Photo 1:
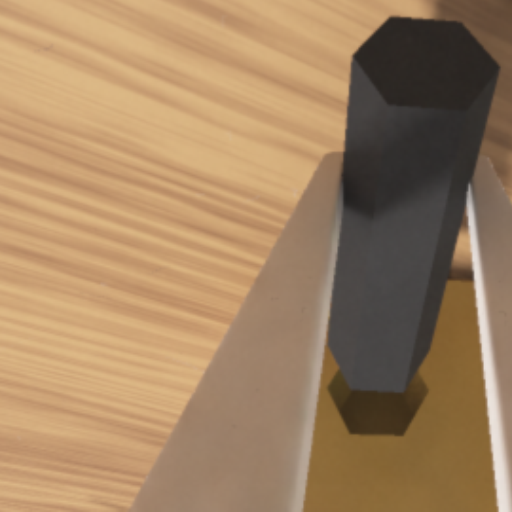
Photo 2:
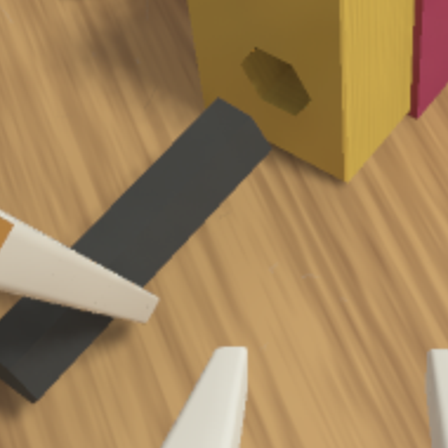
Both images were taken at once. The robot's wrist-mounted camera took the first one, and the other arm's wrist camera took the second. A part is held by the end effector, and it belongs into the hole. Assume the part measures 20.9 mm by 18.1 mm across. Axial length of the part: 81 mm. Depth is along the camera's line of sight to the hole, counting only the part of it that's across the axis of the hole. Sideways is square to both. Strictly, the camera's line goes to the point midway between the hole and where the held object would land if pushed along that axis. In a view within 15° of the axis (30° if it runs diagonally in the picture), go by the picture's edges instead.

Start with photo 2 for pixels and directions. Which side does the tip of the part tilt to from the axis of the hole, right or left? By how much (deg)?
0°
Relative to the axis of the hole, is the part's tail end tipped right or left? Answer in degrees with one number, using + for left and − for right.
0
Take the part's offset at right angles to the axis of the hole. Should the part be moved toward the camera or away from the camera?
toward the camera
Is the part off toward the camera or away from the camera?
away from the camera
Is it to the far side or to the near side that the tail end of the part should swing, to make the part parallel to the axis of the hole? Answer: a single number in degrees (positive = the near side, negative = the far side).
6
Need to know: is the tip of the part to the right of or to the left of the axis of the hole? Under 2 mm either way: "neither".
neither
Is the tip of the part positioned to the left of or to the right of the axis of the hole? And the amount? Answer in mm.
Right, 1.4 mm
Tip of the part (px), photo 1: (378, 348)
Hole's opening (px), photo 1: (378, 389)
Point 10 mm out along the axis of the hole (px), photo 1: (379, 370)
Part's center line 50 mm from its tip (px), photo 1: (403, 196)
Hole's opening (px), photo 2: (275, 82)
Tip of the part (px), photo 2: (239, 129)
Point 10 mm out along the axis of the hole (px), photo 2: (251, 107)
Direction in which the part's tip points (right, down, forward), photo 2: [0.61, -0.69, 0.39]
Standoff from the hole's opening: 15.6 mm
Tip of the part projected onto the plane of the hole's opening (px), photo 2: (277, 89)
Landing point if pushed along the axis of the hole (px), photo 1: (376, 378)
